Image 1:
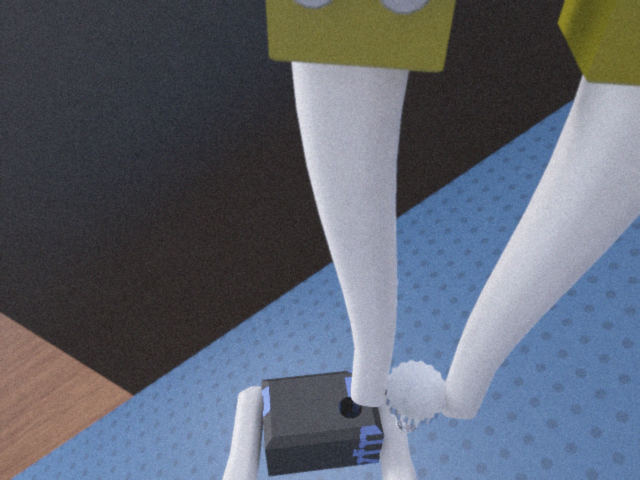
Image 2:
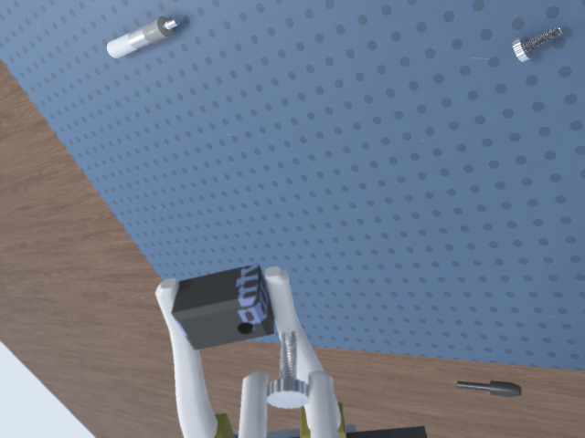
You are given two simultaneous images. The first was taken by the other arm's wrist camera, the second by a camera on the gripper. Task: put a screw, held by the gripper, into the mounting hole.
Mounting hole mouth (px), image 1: [350, 407]
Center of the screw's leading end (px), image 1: [406, 422]
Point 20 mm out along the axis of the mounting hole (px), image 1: [355, 357]
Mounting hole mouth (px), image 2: [246, 328]
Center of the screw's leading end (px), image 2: [289, 333]
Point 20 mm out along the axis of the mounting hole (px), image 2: [241, 385]
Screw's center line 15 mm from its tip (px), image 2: [288, 380]
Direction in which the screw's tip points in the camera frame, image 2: [0.01, -0.72, 0.69]
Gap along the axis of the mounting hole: 0.5 mm
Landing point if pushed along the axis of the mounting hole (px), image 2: [289, 332]
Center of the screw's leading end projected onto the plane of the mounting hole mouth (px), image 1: [406, 423]

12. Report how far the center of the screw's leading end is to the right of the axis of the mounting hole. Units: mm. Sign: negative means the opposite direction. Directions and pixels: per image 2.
+13.1

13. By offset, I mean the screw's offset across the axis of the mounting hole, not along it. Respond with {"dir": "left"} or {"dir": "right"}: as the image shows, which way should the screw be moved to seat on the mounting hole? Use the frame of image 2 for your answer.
{"dir": "left"}

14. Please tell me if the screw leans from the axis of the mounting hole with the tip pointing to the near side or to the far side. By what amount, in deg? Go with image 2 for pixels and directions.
11.1° to the near side

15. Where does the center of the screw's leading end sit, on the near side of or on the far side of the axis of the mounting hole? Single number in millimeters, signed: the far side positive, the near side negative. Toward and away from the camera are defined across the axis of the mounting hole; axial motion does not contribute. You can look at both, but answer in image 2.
+1.3

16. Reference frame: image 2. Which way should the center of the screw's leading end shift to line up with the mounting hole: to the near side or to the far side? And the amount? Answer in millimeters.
1.3 mm to the near side

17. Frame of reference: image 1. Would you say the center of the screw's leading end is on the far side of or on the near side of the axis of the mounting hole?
Near side

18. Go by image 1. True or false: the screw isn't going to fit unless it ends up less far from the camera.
False

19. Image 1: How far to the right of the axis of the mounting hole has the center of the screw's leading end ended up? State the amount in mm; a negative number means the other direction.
+13.1

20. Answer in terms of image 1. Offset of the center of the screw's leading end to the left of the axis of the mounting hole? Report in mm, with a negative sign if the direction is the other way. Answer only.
-13.1

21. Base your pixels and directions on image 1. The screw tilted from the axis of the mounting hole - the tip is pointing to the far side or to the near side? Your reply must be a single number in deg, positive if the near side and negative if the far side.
-11.1

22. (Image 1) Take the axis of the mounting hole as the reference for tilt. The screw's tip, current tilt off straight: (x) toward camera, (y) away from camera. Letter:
y
